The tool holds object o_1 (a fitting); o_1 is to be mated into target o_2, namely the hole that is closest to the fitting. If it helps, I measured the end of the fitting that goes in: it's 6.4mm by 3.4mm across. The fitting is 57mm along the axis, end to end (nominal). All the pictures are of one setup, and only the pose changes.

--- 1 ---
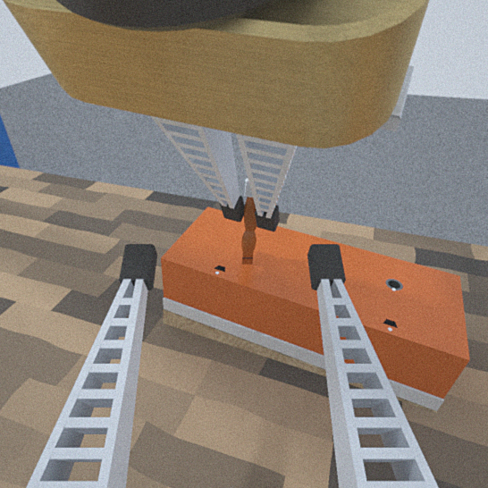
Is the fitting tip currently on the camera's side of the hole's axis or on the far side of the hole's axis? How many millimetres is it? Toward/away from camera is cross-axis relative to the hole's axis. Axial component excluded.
7 mm to the far side
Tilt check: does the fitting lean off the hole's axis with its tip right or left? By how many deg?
0 degrees
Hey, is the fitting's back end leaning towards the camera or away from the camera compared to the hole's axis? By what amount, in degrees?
0 degrees
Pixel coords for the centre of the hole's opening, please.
(220, 268)
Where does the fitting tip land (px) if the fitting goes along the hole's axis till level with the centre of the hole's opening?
(246, 262)
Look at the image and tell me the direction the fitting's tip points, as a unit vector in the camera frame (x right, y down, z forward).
[-0.05, 0.81, 0.58]

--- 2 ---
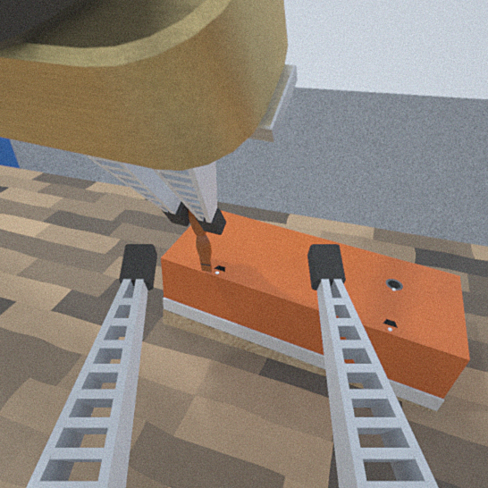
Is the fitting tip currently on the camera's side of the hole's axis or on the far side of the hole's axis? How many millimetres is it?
5 mm to the camera's side
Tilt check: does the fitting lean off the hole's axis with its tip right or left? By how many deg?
10 degrees right
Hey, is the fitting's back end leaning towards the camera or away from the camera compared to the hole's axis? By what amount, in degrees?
4 degrees away
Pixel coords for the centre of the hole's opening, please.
(220, 268)
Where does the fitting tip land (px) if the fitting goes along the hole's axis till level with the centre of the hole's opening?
(207, 273)
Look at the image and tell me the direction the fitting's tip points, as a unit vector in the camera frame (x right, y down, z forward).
[0.12, 0.85, 0.52]

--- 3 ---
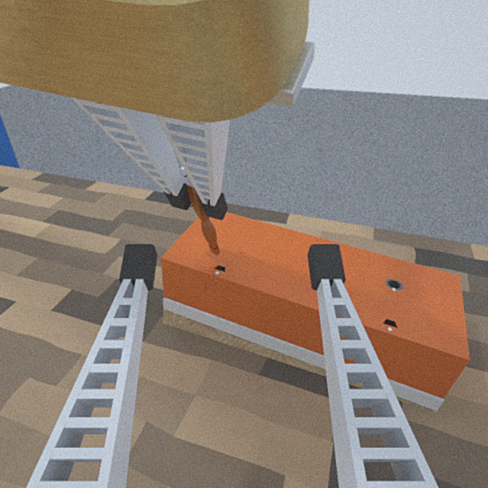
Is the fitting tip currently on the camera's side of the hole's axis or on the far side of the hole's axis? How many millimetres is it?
7 mm to the far side
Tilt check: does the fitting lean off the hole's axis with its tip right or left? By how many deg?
17 degrees right
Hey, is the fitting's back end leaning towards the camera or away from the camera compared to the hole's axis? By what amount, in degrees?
2 degrees away
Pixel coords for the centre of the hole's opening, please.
(220, 268)
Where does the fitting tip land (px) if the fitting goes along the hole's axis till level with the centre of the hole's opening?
(216, 259)
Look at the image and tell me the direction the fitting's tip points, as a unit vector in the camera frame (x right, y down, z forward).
[0.24, 0.81, 0.54]

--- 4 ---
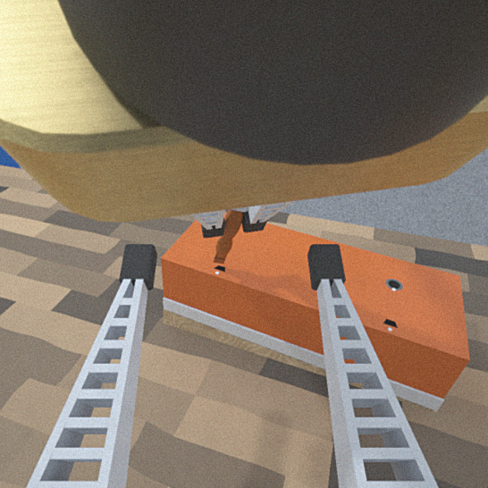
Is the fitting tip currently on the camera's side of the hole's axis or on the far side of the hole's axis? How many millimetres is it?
2 mm to the camera's side
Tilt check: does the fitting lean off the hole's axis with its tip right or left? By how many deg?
10 degrees left
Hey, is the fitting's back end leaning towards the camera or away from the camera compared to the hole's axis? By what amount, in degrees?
16 degrees towards
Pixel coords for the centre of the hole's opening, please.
(220, 268)
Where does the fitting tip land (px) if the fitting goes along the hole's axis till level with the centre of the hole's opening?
(218, 270)
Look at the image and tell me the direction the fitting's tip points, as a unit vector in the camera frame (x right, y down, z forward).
[-0.23, 0.60, 0.76]

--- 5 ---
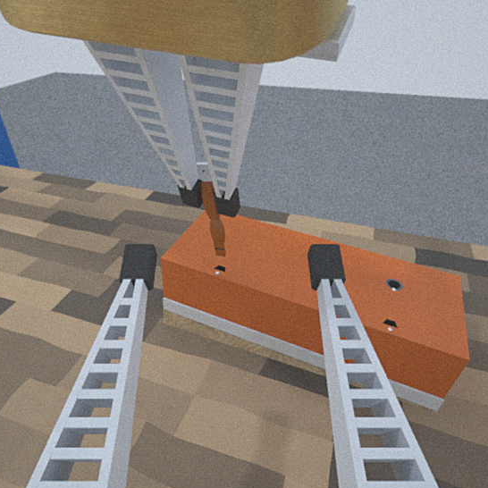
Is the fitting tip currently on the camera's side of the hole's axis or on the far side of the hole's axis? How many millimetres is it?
1 mm to the far side
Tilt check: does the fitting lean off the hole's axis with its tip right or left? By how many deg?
11 degrees right
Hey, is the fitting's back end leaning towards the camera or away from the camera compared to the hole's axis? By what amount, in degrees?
5 degrees away
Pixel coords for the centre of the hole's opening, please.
(220, 268)
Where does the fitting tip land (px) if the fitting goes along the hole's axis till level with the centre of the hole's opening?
(221, 266)
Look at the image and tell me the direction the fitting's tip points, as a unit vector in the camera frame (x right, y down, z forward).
[0.15, 0.85, 0.50]

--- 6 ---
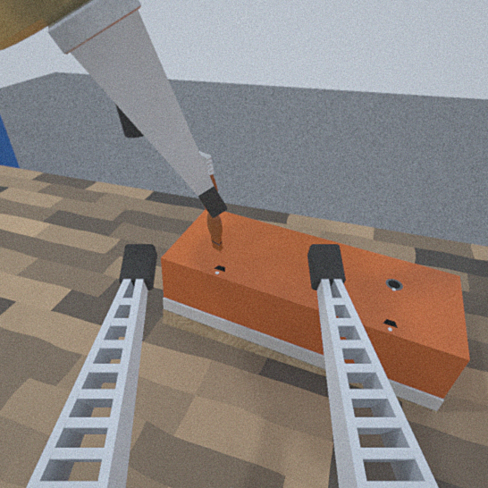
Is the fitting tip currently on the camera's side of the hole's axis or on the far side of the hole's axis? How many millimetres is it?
4 mm to the camera's side
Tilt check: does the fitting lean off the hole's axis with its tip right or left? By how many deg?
10 degrees right
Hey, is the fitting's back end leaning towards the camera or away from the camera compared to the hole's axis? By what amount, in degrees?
1 degree away
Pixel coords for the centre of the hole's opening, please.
(220, 268)
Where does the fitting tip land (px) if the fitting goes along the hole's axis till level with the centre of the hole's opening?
(217, 272)
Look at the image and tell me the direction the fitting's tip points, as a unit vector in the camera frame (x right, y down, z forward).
[0.12, 0.82, 0.56]

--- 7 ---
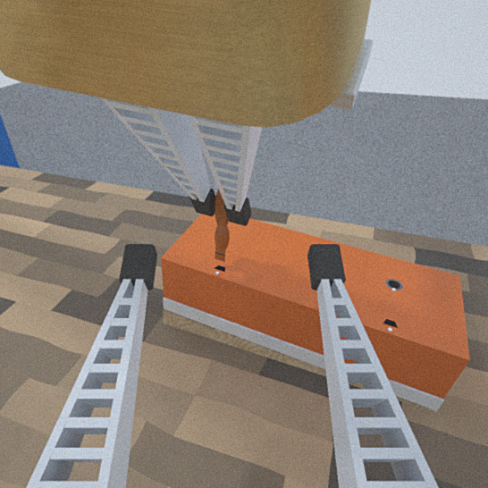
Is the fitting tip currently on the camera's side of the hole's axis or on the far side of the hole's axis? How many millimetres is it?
0 mm
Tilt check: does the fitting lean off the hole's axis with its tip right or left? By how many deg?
0 degrees
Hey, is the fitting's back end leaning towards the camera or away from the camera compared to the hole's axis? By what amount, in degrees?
0 degrees
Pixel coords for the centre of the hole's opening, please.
(220, 268)
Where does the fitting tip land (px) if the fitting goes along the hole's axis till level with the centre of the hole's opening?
(220, 268)
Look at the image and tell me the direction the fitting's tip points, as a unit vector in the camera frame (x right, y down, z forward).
[-0.05, 0.81, 0.58]

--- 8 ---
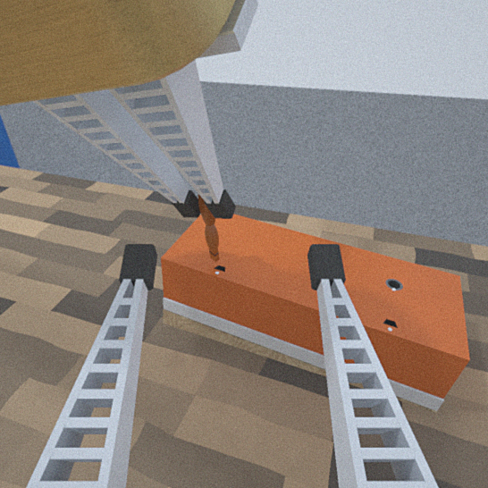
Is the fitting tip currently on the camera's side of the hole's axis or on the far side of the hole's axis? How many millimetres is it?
3 mm to the far side
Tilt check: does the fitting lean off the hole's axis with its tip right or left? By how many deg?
9 degrees right
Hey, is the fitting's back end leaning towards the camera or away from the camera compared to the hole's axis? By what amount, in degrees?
4 degrees away
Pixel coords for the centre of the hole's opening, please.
(220, 268)
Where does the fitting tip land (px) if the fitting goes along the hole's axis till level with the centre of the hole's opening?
(215, 265)
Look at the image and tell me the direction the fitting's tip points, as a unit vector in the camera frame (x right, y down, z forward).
[0.10, 0.85, 0.52]
